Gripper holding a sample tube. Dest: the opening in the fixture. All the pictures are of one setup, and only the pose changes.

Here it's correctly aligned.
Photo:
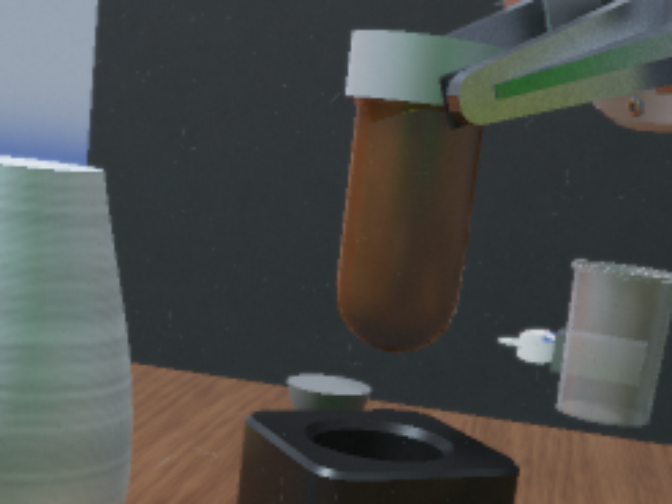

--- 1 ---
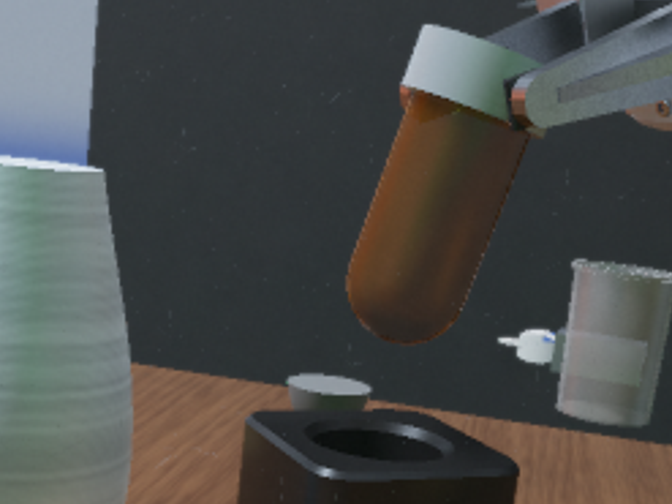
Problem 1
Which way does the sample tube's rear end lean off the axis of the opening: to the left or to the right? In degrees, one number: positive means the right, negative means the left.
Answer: +13

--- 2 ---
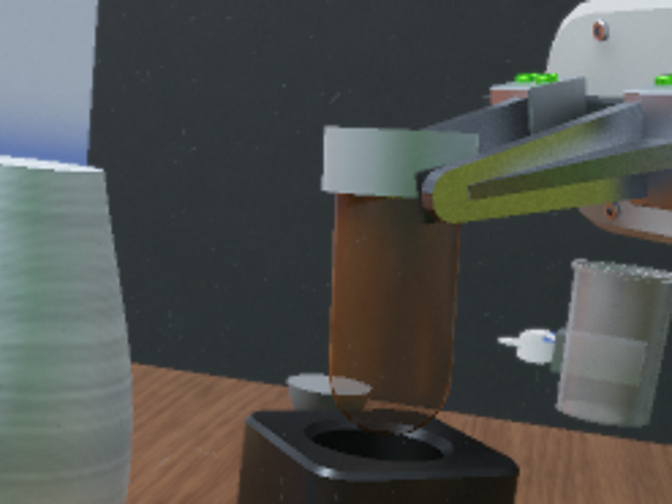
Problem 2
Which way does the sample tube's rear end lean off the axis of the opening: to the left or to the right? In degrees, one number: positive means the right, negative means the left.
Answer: -4

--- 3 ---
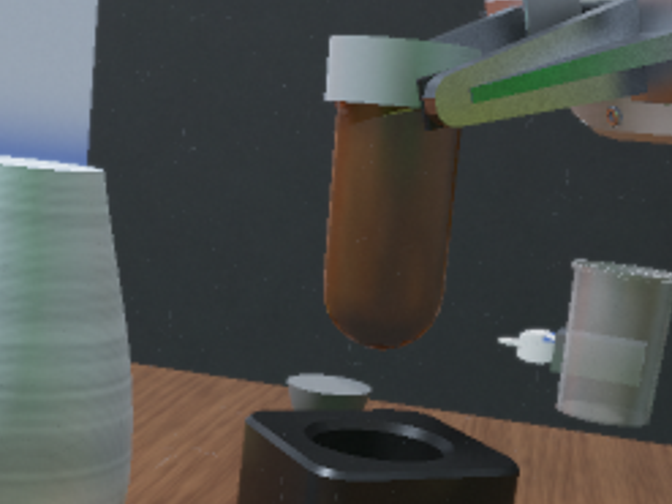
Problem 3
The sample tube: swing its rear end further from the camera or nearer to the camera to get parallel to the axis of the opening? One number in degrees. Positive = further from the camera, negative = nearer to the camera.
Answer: +1
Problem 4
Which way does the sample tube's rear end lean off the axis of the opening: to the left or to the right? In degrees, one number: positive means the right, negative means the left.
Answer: -2

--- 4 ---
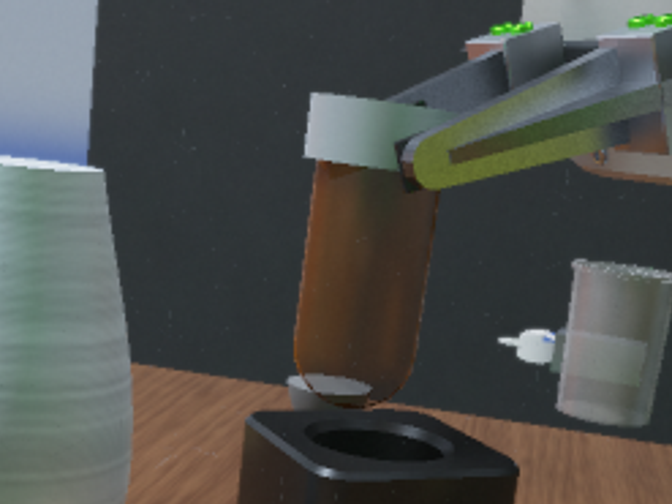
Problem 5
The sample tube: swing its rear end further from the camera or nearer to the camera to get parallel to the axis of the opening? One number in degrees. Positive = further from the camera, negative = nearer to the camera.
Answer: 0
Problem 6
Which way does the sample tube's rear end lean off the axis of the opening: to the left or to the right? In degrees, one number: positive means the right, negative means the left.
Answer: +1

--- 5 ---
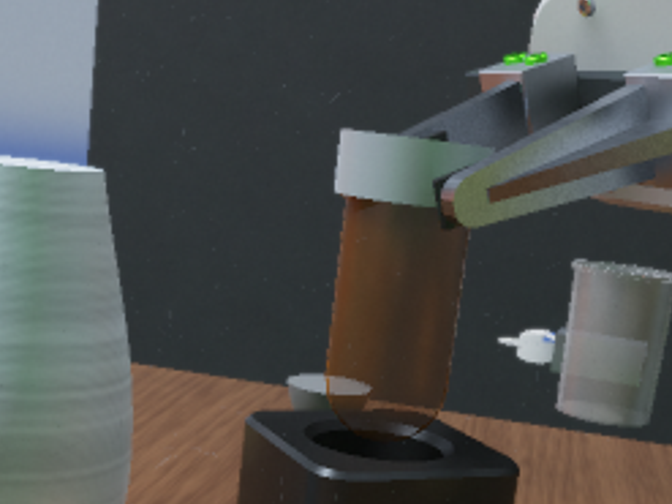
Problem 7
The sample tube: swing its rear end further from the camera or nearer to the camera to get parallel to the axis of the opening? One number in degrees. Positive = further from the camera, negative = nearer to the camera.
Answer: 0
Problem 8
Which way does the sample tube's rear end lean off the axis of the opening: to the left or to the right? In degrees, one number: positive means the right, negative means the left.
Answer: 0

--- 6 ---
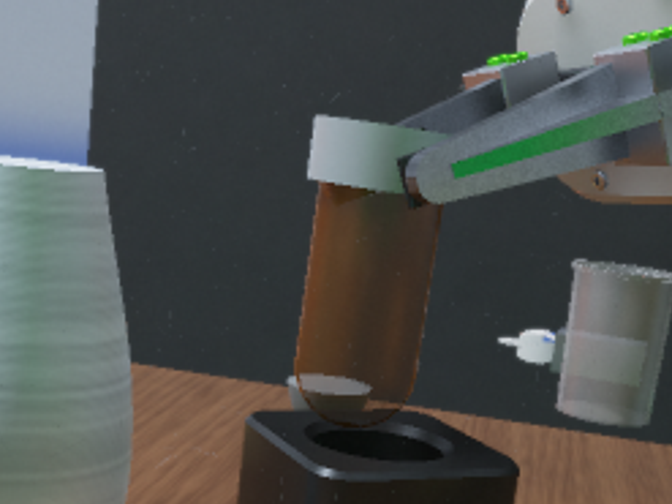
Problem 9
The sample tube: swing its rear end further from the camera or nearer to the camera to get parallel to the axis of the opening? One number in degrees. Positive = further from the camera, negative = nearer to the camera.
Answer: -1
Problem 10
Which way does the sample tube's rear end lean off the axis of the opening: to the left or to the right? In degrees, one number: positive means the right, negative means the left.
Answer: +1

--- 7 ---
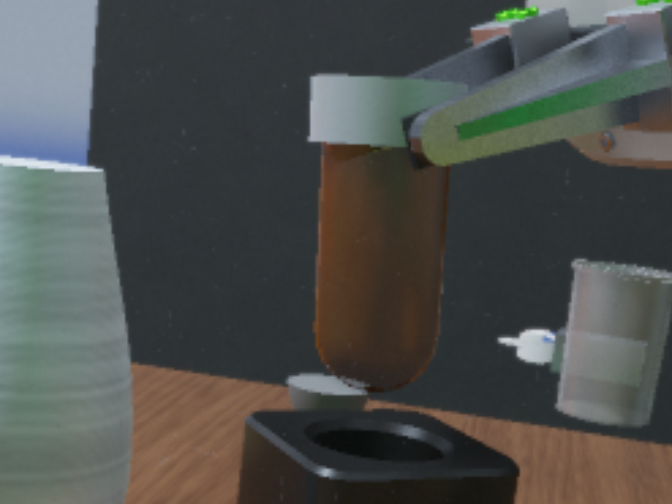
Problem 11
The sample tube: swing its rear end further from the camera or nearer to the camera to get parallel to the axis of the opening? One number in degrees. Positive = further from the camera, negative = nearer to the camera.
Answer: +1
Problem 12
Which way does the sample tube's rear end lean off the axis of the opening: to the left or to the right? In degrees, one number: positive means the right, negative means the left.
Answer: -4
